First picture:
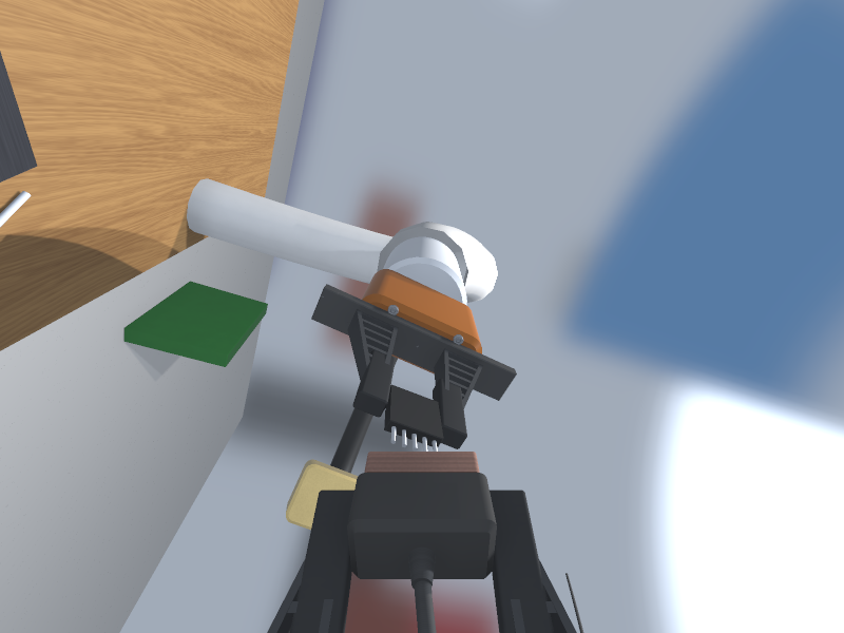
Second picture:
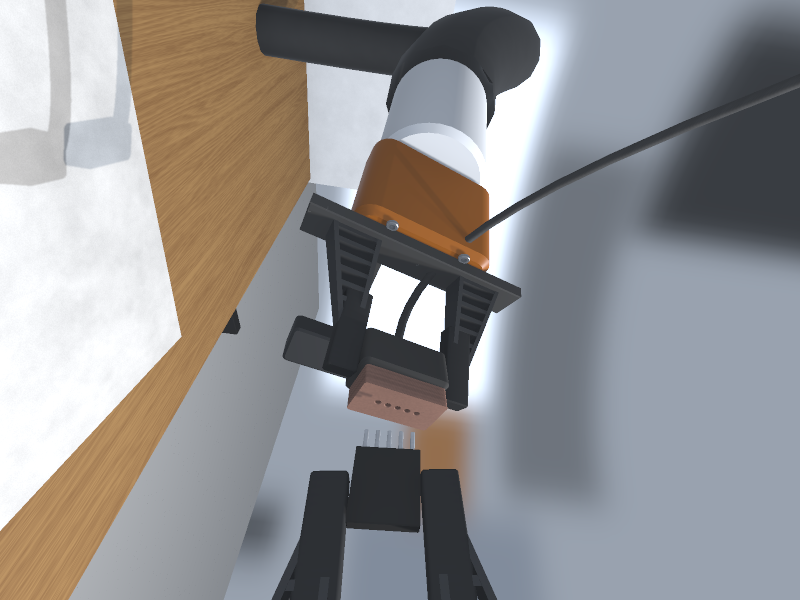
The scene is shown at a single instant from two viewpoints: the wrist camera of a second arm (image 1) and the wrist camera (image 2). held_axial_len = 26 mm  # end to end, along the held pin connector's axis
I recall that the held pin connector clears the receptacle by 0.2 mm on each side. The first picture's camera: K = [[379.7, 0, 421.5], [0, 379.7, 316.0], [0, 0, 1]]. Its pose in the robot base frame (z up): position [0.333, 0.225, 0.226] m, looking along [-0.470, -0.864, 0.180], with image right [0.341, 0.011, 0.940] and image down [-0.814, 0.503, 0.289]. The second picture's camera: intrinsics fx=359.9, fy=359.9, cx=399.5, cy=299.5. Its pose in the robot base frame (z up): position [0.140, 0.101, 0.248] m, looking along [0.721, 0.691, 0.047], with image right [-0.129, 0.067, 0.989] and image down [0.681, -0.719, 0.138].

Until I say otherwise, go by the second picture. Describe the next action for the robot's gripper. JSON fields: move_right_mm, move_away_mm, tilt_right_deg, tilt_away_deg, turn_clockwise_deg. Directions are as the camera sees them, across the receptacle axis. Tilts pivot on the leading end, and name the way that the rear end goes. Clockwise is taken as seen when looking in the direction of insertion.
{"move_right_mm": 2.3, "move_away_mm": 0.0, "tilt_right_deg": 3, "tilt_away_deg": 1, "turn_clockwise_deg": 26}
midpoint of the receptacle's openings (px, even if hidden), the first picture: [421, 473]
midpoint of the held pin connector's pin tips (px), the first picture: [414, 449]
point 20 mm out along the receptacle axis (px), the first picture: [421, 426]
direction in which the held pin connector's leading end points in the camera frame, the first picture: [0.05, 0.39, -0.92]
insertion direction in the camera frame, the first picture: [0.00, 0.38, -0.93]
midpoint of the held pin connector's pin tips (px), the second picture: [389, 431]
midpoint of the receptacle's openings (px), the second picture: [397, 408]
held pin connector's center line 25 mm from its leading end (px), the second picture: [383, 522]
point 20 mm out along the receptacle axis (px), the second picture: [397, 469]
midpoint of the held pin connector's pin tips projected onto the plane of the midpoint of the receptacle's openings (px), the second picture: [390, 408]
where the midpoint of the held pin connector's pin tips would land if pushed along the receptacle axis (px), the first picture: [414, 470]
